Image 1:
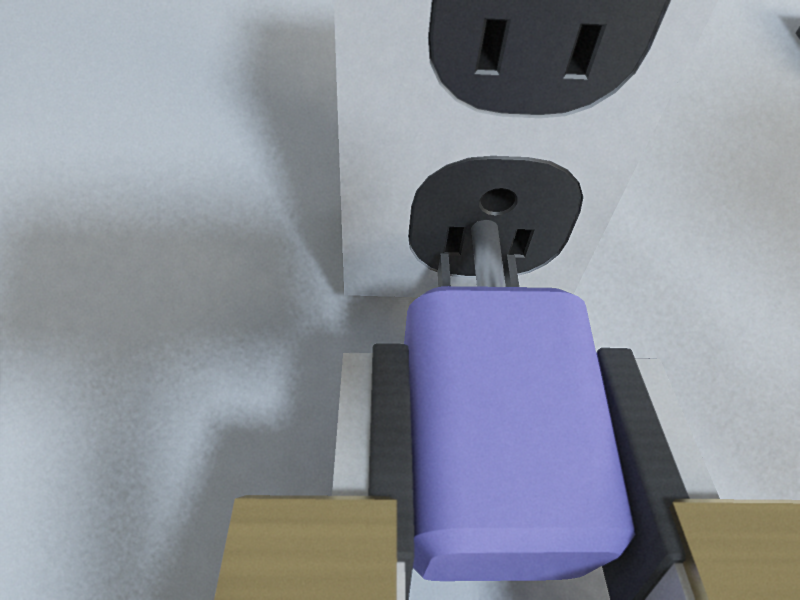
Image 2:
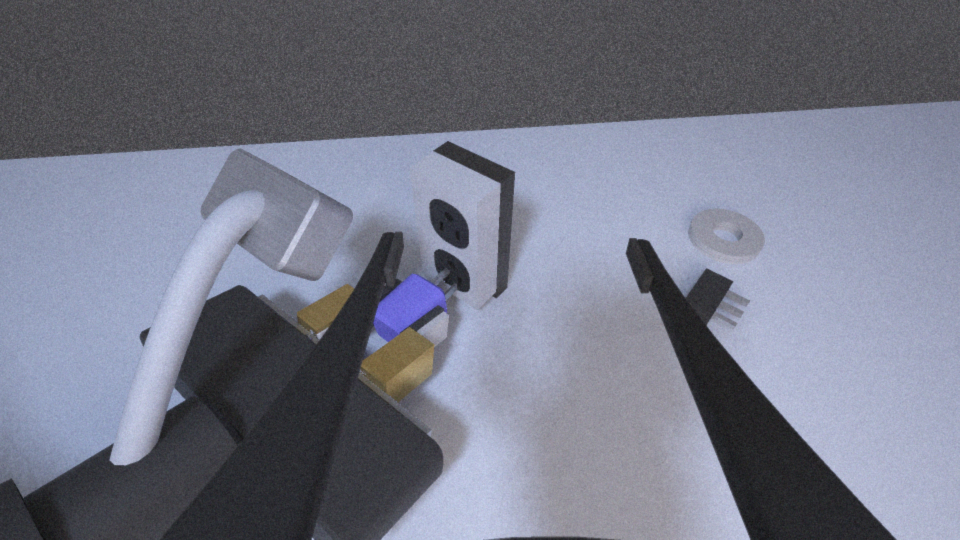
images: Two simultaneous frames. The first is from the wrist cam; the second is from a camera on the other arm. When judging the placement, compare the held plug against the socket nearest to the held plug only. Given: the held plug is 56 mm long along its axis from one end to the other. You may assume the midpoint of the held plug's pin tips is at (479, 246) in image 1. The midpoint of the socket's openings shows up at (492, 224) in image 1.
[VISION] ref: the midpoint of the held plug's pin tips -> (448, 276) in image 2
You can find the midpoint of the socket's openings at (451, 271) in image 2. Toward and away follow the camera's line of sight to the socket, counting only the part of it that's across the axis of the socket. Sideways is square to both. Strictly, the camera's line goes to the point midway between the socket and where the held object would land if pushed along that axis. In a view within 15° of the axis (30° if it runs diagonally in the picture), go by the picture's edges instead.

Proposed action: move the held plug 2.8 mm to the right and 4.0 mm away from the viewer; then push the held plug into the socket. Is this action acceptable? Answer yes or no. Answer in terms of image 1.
No. That move goes the wrong way. Tilt the held plug's tail end 2.4 deg toward the viewer, pivoting on its tip. Move the held plug 2.8 mm to the right and 4.0 mm toward the viewer. Then guide it straight in.
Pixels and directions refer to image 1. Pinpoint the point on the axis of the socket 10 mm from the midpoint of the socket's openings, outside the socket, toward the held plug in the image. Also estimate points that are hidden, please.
(497, 267)
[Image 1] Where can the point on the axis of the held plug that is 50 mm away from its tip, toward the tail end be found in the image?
(509, 525)
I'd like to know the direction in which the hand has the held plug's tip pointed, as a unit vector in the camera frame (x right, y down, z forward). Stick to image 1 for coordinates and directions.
[-0.02, -0.83, 0.55]
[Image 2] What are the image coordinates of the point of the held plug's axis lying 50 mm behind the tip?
(394, 328)
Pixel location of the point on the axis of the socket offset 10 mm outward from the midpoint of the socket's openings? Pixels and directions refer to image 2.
(441, 280)
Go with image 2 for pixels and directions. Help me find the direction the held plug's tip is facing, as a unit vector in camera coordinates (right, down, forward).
[0.61, -0.61, 0.50]
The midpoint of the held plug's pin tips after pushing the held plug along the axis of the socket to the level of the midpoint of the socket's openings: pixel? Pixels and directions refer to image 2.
(449, 274)
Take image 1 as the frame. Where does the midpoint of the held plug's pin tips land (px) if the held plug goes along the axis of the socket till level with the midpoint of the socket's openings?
(478, 240)
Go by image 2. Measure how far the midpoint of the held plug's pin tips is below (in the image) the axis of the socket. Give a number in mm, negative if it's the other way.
0.9
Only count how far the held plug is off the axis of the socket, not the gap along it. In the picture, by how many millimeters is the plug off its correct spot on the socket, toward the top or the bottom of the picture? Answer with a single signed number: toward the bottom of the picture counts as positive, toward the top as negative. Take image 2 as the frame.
+0.9 mm
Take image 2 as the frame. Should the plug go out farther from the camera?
No
